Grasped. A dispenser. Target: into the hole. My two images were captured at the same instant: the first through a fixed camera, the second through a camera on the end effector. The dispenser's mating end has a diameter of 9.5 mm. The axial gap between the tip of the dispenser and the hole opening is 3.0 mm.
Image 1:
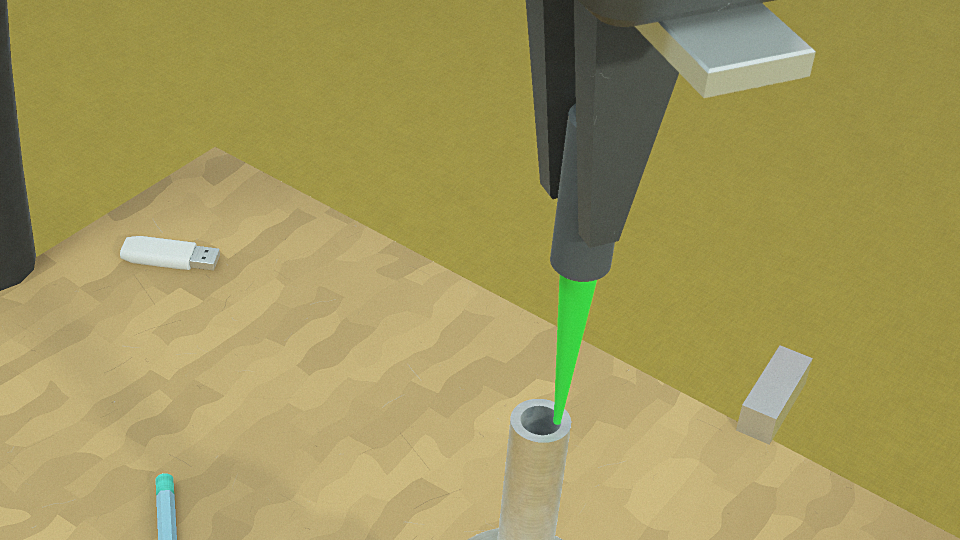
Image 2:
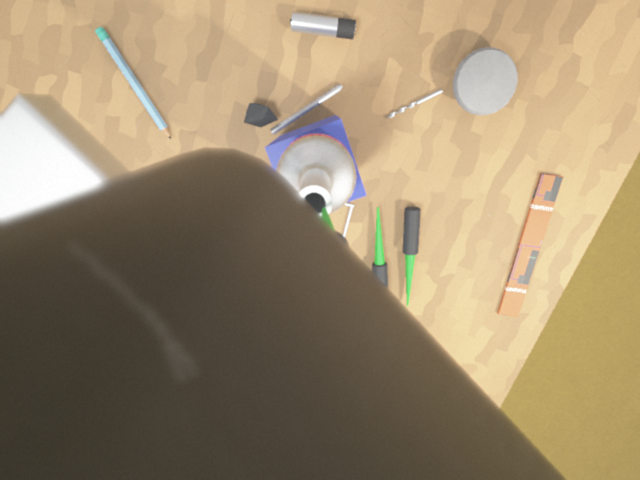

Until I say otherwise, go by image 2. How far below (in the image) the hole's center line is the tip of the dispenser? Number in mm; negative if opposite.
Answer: 2

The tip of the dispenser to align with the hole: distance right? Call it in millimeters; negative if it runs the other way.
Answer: -5

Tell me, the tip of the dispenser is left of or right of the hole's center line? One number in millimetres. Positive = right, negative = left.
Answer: 5

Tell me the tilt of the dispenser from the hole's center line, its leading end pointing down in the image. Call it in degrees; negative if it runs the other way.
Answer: -0.5
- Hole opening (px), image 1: (540,420)
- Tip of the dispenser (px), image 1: (557,422)
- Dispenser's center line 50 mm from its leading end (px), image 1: (578,275)
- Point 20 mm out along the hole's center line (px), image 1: (547,364)
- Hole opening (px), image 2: (314,203)
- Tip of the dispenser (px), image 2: (324,209)
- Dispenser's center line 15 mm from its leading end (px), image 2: (325,218)
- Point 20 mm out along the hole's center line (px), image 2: (313,214)
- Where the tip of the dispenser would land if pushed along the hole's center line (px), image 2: (324,208)
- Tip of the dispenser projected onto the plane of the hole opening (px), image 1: (556,430)

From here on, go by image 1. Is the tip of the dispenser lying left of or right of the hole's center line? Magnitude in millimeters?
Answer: Right, 4 mm

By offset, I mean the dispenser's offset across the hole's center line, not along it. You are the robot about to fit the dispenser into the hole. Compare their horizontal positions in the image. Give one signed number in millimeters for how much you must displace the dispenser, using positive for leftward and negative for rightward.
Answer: +4 mm
